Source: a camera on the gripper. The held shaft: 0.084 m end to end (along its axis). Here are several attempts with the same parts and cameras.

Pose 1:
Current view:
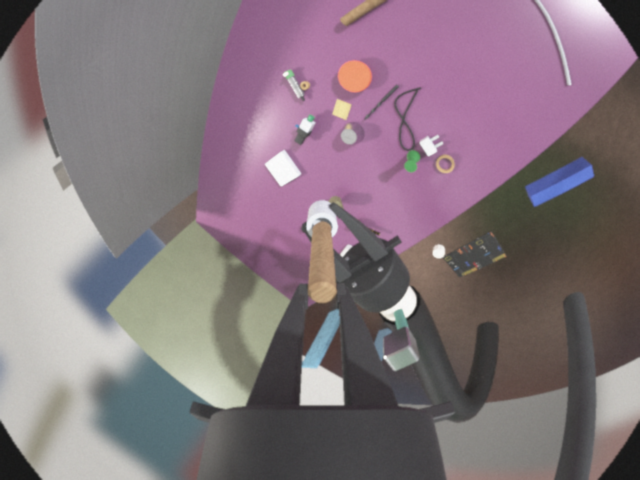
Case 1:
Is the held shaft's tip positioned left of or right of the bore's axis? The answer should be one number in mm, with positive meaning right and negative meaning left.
0
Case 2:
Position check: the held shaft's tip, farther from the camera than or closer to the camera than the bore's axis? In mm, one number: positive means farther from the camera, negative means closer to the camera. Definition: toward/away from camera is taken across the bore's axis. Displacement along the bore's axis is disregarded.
0

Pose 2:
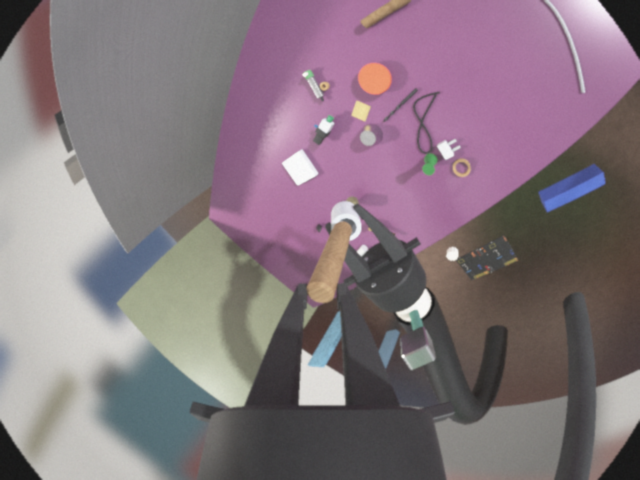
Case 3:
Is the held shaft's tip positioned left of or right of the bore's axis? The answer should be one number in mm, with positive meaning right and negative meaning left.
-3
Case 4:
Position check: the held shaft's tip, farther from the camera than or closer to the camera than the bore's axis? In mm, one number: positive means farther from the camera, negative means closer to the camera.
-4

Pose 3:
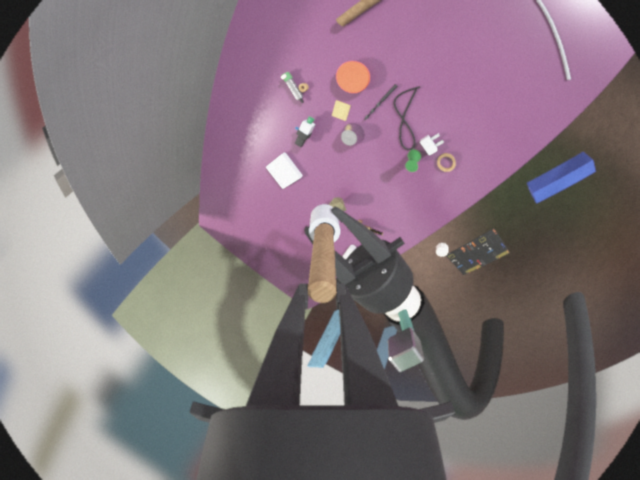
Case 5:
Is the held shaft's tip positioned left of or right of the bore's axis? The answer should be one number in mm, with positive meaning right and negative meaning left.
0
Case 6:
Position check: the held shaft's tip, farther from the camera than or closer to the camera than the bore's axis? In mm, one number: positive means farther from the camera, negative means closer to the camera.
-2
